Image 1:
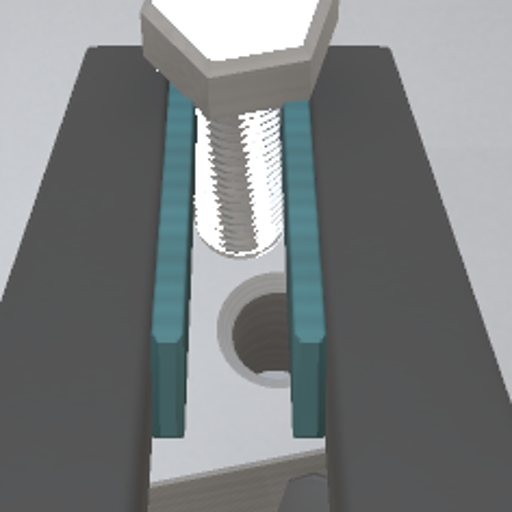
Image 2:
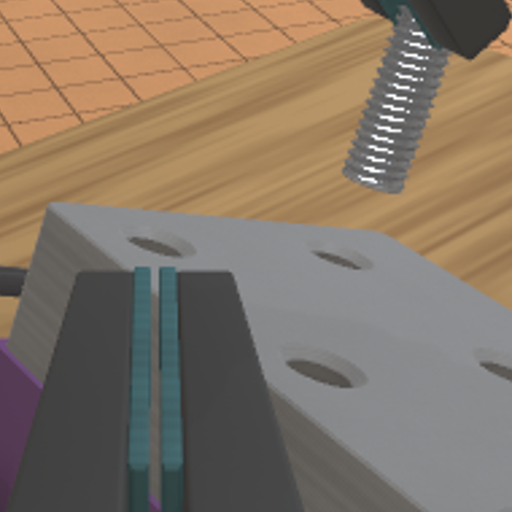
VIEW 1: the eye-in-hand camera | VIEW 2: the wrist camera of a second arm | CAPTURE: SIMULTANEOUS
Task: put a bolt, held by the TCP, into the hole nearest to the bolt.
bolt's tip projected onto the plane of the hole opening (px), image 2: (310, 352)
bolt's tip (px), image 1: (240, 218)
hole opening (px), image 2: (322, 365)
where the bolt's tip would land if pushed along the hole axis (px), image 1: (240, 327)
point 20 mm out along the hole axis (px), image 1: (282, 235)
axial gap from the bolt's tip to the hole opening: 22.8 mm
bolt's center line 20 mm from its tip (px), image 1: (240, 102)
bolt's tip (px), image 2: (371, 182)
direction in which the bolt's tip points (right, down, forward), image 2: [-0.29, 0.92, 0.28]
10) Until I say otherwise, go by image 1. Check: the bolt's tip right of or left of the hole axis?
left
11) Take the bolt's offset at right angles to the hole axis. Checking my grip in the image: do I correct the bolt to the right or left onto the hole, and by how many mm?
Right, 3.6 mm
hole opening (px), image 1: (278, 329)
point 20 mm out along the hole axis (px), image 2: (376, 214)
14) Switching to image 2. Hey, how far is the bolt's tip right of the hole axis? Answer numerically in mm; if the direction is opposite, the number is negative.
-1.9
